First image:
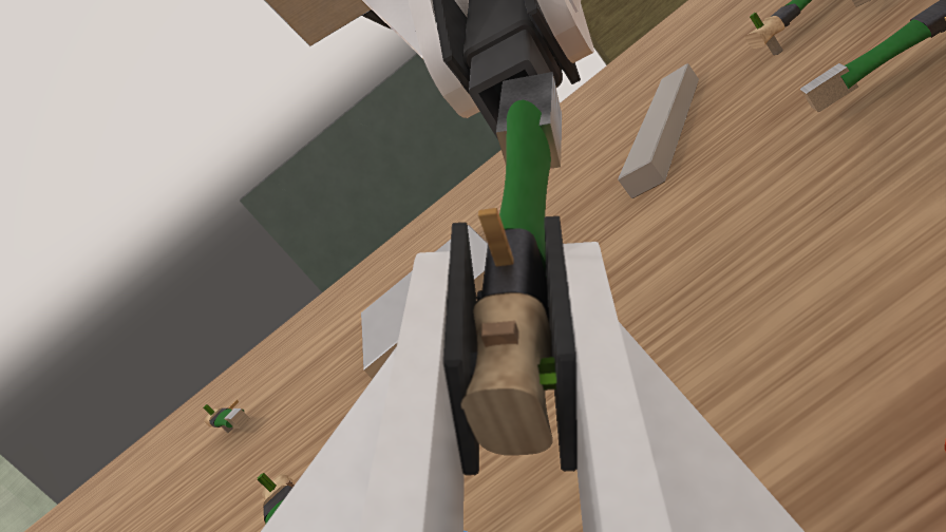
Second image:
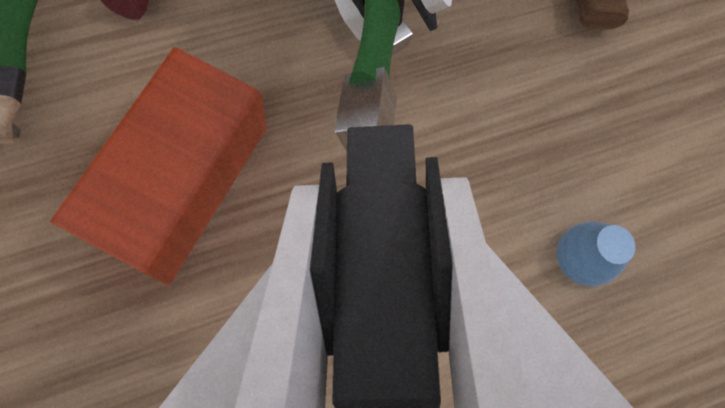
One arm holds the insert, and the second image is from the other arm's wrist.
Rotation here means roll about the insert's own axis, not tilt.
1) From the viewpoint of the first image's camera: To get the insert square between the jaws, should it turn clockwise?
Yes
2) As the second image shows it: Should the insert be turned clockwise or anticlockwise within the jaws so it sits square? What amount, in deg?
Anticlockwise, 10°
